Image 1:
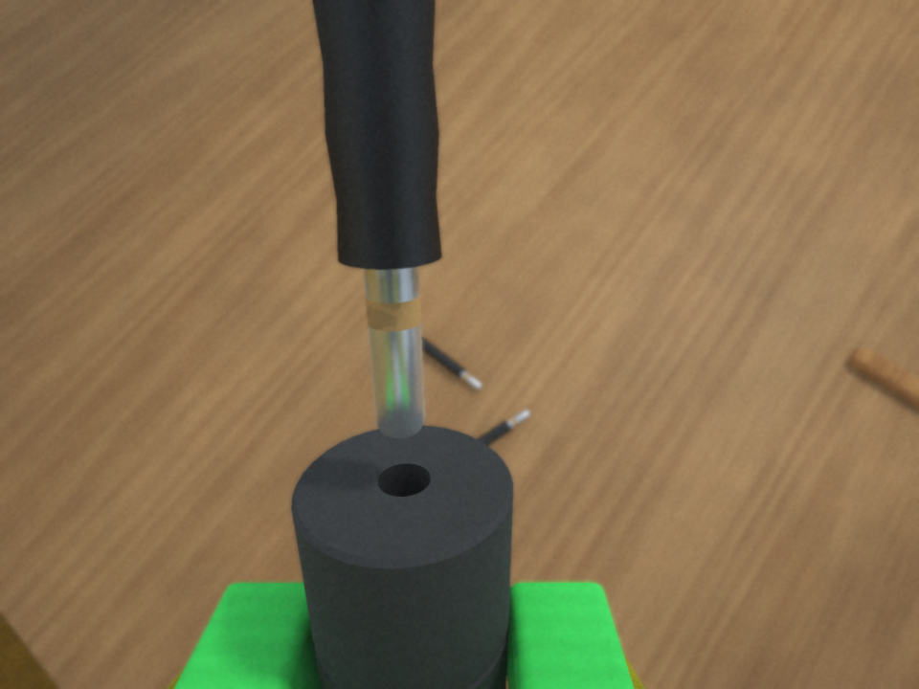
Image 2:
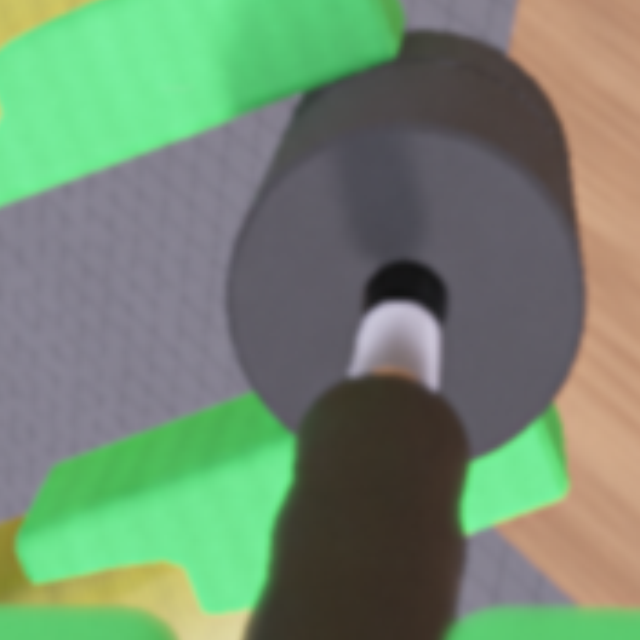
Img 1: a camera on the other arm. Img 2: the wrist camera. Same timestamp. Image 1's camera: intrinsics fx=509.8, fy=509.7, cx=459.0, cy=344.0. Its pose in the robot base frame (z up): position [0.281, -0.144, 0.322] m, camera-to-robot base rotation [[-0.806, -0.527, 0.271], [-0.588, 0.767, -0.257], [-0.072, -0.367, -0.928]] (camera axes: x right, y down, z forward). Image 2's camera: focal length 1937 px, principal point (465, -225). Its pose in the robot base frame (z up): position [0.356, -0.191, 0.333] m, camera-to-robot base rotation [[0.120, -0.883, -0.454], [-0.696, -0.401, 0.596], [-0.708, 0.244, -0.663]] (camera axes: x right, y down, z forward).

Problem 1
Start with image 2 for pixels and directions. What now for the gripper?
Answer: It's lined up and straight, so push it straight in.
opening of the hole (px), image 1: (404, 479)
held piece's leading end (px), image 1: (401, 427)
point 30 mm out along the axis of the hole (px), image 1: (378, 55)
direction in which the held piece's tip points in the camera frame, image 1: [0.01, 0.93, 0.38]
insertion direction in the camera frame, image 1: [0.01, 0.93, 0.38]
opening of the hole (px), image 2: (405, 302)
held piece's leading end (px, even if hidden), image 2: (400, 338)
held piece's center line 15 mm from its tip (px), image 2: (378, 478)
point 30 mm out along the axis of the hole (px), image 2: (358, 609)
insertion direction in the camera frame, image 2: [0.02, -0.07, 1.00]
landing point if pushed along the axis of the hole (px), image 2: (405, 302)
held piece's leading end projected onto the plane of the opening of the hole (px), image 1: (404, 479)
